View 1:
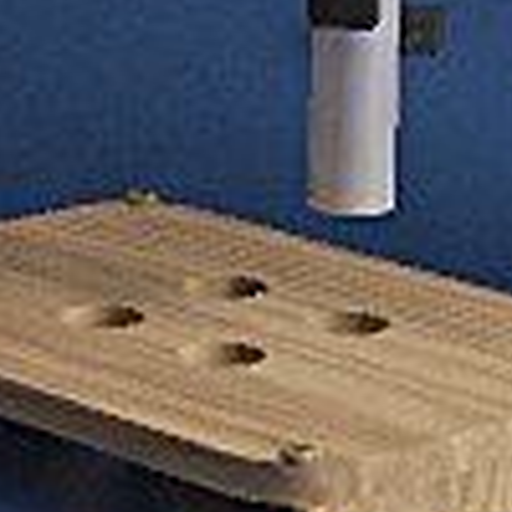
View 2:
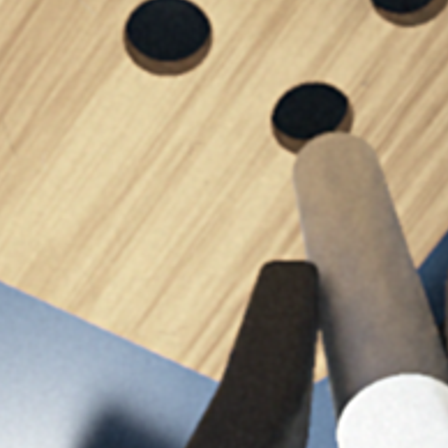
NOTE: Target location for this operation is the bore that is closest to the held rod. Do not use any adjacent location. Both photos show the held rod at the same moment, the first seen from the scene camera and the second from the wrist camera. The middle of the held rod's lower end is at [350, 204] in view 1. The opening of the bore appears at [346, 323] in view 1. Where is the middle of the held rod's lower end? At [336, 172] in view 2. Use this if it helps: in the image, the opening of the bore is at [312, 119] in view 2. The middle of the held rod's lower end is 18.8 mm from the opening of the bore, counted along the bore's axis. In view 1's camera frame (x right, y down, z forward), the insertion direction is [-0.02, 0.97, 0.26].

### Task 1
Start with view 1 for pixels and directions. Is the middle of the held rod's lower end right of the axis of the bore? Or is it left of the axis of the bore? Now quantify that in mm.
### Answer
0.0 mm
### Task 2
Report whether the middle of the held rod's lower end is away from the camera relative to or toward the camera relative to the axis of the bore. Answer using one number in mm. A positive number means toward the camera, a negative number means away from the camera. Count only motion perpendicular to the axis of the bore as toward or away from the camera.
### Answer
-1.3
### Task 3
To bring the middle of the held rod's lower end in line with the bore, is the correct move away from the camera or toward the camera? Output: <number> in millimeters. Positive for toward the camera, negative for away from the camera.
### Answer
1.3
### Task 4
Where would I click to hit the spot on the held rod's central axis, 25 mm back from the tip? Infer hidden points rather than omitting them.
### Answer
[355, 48]
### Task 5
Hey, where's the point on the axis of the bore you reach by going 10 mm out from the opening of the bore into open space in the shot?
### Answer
[348, 261]
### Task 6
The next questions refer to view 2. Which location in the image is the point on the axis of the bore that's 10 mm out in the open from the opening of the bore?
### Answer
[320, 147]
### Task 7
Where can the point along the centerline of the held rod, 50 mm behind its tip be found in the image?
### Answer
[392, 391]
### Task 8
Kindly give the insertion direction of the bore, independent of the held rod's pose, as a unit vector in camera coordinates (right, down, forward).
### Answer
[-0.19, -0.36, 0.92]
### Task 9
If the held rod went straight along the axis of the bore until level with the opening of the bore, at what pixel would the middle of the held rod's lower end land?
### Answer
[320, 118]
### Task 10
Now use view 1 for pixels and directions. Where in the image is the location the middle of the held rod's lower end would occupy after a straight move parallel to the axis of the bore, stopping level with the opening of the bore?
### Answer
[346, 320]
